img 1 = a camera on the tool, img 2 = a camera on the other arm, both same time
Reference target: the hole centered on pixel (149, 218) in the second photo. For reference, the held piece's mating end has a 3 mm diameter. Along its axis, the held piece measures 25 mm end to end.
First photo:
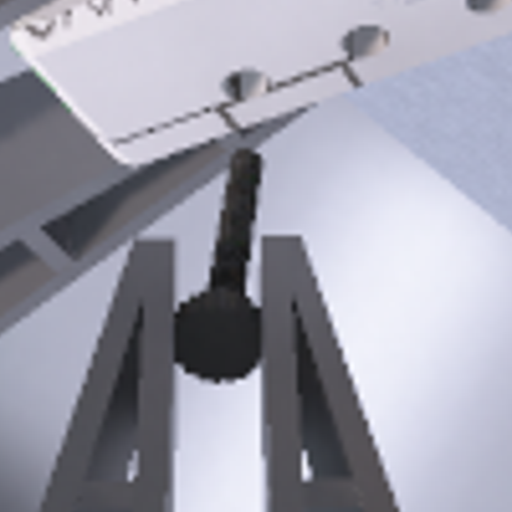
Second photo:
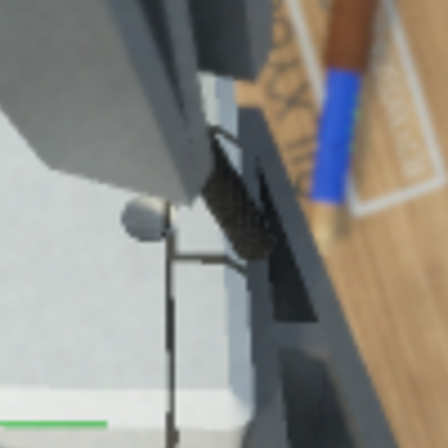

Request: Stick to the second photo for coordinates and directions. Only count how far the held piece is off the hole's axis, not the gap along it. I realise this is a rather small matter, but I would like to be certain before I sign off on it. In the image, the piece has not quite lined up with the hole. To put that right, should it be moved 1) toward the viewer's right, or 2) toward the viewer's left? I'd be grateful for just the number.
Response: 2
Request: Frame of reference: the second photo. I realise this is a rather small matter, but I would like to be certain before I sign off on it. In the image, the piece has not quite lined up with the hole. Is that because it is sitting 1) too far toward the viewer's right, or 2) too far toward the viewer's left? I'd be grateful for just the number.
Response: 1
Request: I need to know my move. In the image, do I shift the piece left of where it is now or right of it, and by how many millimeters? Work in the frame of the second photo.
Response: Left of it, 8 mm
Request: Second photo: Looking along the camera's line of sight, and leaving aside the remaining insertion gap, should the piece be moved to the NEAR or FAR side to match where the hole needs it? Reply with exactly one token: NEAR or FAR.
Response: FAR
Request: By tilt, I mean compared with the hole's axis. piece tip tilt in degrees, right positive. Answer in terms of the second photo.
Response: 23
